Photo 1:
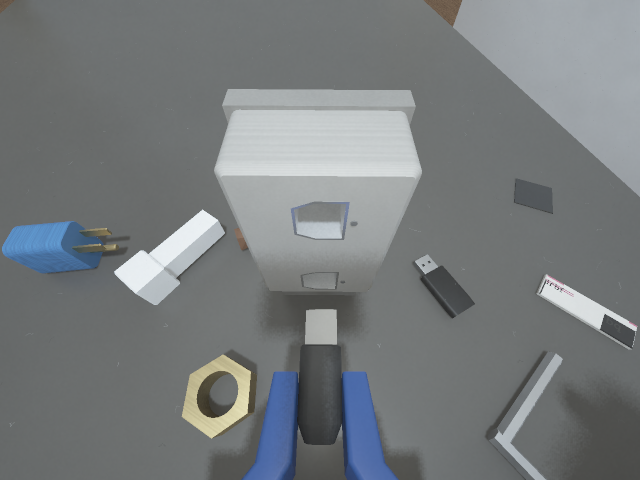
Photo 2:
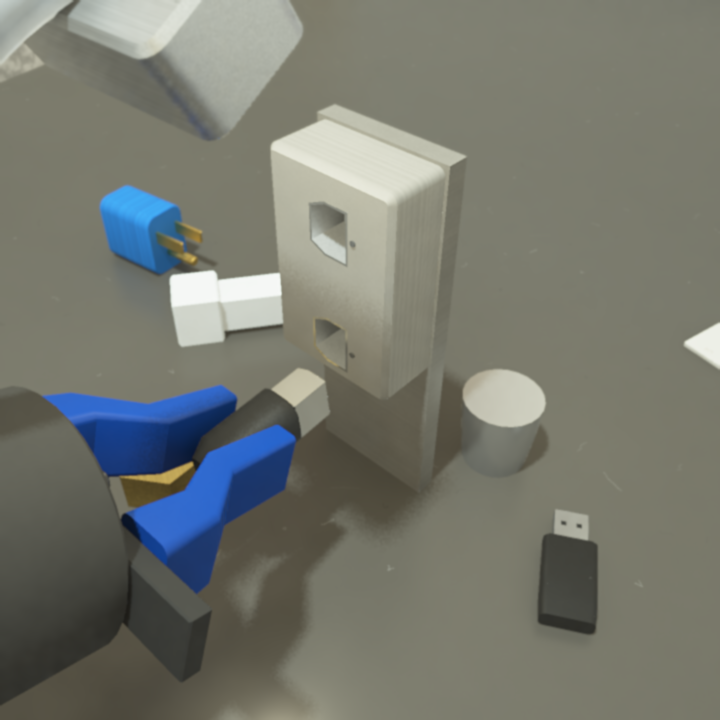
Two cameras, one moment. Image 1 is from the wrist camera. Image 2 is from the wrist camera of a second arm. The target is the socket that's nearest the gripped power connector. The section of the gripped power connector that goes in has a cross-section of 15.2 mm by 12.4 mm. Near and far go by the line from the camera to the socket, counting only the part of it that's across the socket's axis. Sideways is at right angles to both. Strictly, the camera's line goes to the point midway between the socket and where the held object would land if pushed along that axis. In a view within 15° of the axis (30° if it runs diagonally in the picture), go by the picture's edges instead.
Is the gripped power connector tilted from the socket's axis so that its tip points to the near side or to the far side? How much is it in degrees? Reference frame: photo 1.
Near side, 6°
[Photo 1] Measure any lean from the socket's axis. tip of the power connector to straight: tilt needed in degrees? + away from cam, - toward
+6°
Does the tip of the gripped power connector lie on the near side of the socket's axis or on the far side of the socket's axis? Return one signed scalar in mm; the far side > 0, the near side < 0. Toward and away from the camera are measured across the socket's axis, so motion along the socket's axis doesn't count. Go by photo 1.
13.6
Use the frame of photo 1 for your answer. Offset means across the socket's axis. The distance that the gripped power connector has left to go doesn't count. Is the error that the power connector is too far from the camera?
Yes
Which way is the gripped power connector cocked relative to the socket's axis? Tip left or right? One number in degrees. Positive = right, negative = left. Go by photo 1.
0
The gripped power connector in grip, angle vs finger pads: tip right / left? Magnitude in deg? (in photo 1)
Right, 1°
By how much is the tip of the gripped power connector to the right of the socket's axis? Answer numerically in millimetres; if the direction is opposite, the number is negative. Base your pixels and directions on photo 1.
0.8
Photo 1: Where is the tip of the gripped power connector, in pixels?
(321, 312)
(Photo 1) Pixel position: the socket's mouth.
(319, 281)
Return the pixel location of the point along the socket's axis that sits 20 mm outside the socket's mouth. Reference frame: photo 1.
(319, 332)
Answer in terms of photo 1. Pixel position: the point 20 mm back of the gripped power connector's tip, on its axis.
(320, 364)
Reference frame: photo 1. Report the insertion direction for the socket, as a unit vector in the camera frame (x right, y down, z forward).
[0.01, -0.85, 0.53]
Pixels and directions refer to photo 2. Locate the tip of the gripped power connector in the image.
(314, 388)
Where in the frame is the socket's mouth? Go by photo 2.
(330, 341)
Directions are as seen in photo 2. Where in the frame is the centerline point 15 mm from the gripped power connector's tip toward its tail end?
(279, 416)
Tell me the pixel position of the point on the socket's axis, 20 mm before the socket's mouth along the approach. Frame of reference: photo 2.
(283, 373)
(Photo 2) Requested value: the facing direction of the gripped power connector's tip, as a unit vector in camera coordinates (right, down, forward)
[0.68, -0.55, 0.49]
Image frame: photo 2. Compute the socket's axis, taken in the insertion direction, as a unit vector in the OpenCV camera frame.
[0.67, -0.48, 0.56]
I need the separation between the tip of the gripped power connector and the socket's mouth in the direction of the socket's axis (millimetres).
8.6 mm
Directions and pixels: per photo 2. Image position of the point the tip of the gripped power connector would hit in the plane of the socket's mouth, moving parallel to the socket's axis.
(332, 374)
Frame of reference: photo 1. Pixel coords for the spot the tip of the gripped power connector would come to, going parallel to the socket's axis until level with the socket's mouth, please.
(321, 293)
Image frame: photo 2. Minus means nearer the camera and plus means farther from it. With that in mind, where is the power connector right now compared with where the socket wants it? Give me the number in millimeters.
+10.2 mm
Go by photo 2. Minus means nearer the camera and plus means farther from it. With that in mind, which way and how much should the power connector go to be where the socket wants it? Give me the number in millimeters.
-10.2 mm
